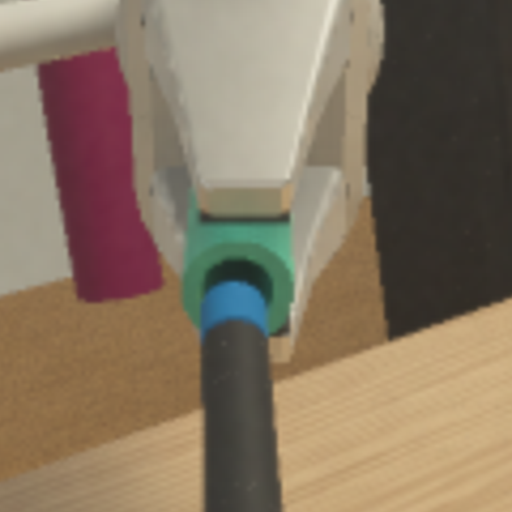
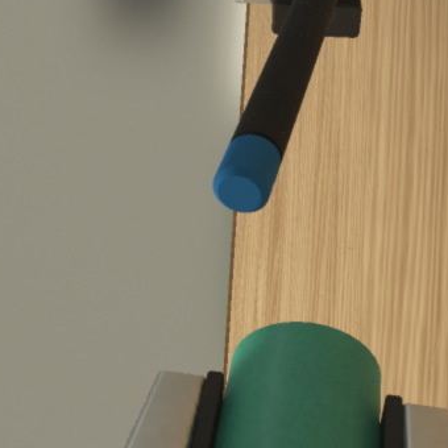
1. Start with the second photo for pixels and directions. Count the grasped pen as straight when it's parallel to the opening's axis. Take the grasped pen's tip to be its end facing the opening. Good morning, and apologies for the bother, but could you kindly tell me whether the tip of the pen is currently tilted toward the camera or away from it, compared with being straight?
Toward
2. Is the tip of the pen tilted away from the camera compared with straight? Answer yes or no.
no
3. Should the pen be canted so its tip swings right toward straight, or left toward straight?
Right
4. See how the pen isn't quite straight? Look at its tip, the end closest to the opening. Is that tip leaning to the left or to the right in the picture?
Left
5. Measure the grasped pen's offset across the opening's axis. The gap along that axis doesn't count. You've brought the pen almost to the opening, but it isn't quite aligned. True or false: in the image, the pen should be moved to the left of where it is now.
False
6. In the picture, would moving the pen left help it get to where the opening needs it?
No
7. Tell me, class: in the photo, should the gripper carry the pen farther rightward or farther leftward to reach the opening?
It should carry it farther rightward.
